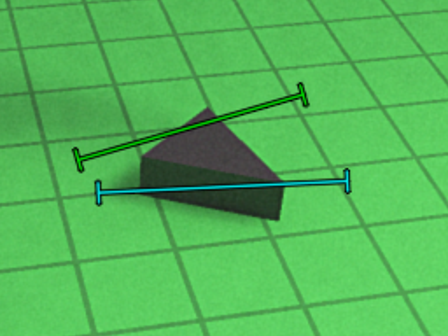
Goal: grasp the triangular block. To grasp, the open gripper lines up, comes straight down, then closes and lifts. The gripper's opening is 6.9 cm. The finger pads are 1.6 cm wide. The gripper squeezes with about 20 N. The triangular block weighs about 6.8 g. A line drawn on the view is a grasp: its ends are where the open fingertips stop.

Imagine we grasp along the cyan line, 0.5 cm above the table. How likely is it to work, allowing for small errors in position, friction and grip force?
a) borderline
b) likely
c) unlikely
b
